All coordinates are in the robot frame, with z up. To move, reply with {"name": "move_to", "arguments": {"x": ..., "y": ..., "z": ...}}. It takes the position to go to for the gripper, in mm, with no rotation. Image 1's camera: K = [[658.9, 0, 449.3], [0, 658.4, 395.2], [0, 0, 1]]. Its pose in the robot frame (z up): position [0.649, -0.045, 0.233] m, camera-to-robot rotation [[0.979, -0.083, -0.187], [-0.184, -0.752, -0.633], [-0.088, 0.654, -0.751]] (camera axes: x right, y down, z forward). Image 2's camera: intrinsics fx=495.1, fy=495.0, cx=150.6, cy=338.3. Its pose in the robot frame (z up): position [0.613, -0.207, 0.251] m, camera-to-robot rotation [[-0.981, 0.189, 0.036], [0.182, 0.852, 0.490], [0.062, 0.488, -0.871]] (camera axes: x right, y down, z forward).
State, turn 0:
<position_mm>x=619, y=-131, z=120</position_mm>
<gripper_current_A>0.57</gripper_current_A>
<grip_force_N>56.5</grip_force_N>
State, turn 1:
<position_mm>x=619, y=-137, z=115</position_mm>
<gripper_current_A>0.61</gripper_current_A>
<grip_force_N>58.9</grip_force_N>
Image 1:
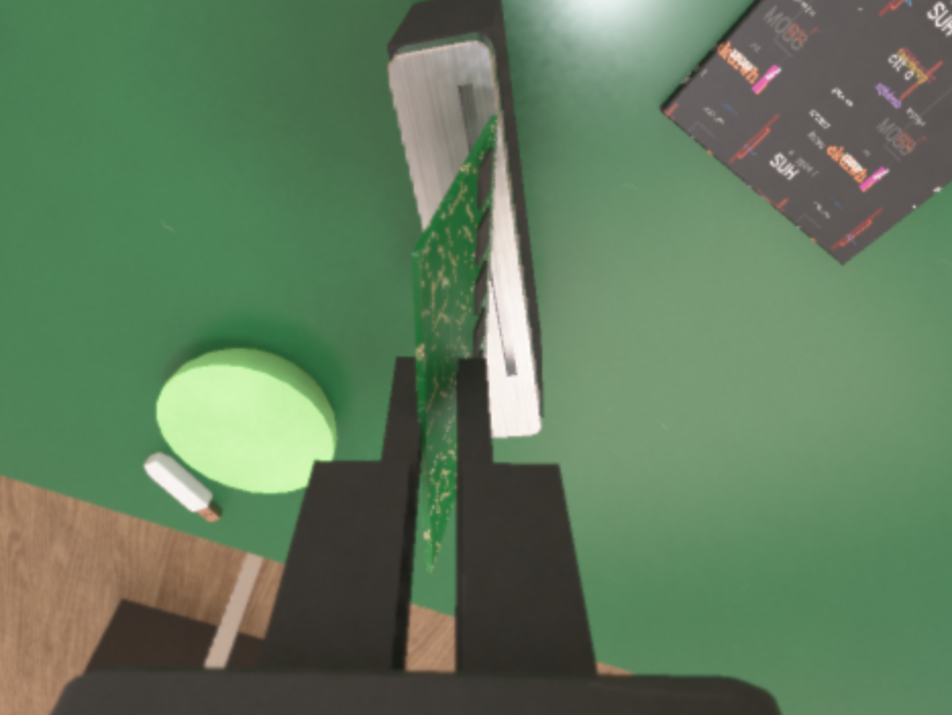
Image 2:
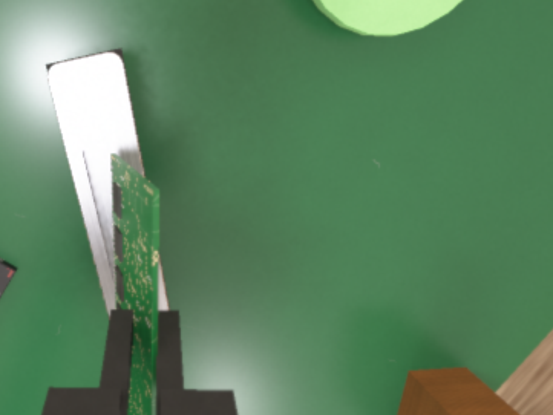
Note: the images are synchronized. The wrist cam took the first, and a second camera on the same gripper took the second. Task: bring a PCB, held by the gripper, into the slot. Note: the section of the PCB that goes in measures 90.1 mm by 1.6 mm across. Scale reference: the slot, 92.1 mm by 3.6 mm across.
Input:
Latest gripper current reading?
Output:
0.61 A
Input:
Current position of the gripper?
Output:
x=619, y=-137, z=115
